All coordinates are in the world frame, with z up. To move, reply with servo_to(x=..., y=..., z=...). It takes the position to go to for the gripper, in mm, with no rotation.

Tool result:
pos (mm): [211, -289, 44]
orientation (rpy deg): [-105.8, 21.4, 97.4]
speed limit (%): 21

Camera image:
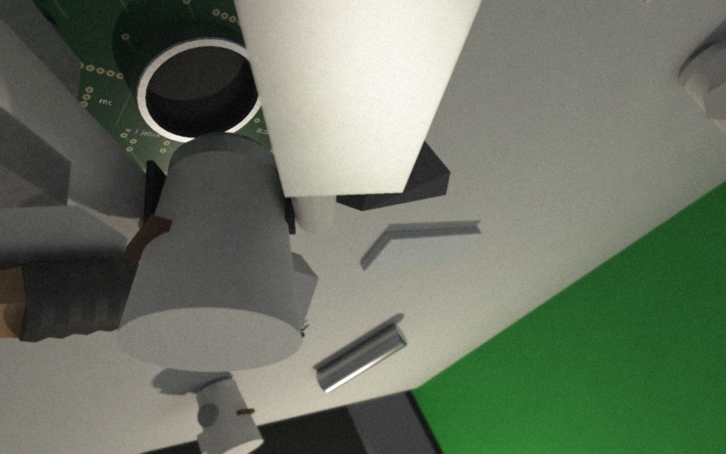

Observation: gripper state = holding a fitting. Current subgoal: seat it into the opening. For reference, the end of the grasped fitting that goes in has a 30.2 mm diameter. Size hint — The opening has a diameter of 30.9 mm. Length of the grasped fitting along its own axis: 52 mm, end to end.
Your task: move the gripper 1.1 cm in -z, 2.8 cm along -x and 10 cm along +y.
servo_to(x=183, y=-189, z=33)
